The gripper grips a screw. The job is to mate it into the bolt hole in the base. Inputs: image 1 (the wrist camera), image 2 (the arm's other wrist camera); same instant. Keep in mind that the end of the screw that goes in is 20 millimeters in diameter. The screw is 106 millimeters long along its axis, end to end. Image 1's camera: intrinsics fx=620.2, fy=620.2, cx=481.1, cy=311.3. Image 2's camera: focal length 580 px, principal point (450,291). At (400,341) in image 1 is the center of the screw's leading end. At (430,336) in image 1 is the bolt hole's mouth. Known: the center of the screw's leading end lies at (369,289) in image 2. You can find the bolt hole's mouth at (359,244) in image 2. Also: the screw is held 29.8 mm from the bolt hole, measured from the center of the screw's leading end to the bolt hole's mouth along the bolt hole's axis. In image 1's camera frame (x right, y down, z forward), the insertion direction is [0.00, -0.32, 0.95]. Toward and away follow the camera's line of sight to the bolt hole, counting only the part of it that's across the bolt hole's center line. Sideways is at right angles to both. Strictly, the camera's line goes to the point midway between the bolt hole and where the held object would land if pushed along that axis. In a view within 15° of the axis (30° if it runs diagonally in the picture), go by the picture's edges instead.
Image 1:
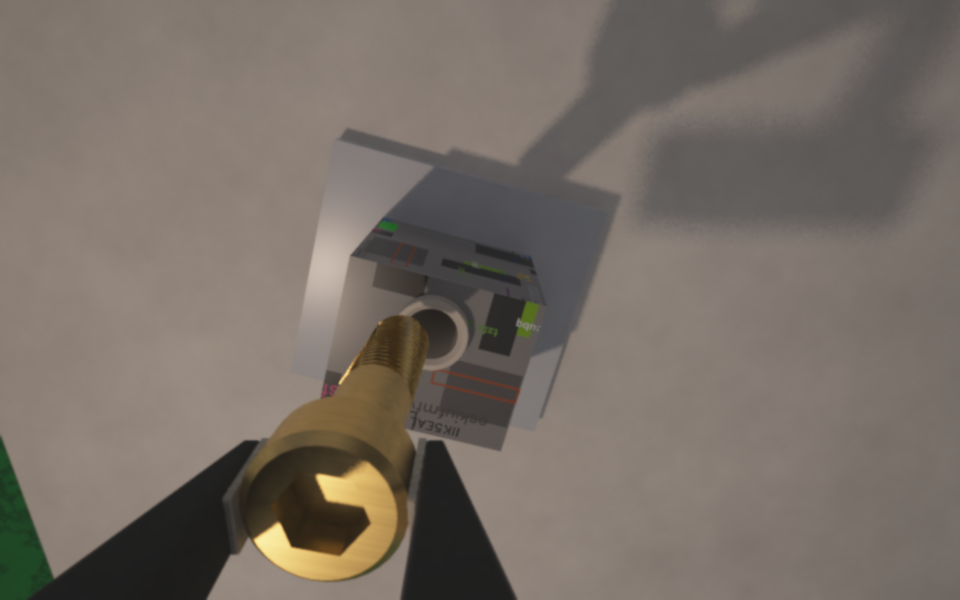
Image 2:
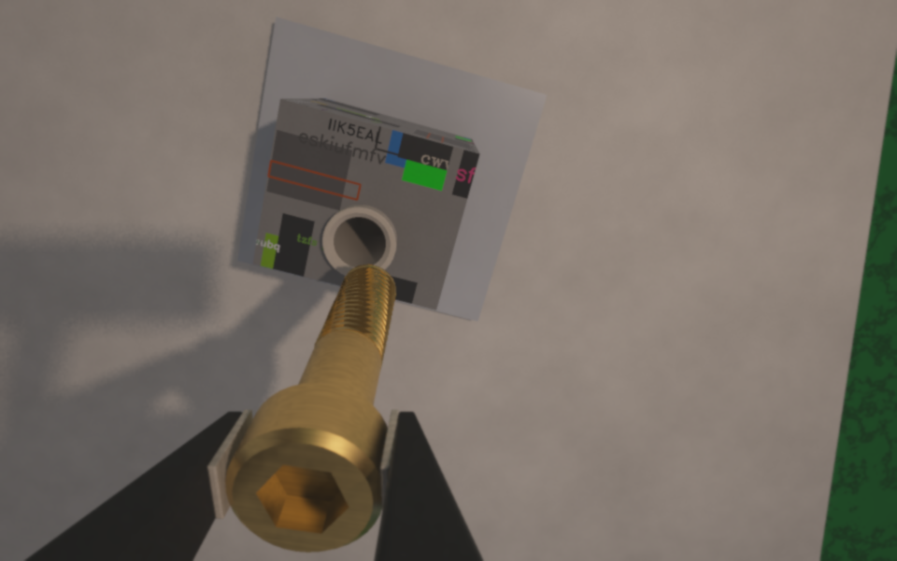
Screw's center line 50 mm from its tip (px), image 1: (375,396)
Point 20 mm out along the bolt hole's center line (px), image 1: (426,355)
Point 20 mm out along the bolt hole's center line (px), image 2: (351,256)
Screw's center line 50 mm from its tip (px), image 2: (347,357)
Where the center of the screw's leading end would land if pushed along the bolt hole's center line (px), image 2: (378,266)
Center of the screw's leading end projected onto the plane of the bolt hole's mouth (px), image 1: (410,313)
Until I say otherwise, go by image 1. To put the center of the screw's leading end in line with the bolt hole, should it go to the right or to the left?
Right
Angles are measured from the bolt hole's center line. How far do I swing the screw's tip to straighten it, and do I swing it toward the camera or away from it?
4°, toward the camera
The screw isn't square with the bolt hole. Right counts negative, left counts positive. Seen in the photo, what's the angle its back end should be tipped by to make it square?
-2°
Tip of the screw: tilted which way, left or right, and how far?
2° to the right
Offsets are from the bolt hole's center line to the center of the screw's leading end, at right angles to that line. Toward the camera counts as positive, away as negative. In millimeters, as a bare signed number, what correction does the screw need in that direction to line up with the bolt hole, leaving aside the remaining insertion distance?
-6.8
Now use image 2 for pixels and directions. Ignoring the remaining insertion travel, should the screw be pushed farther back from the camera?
No.
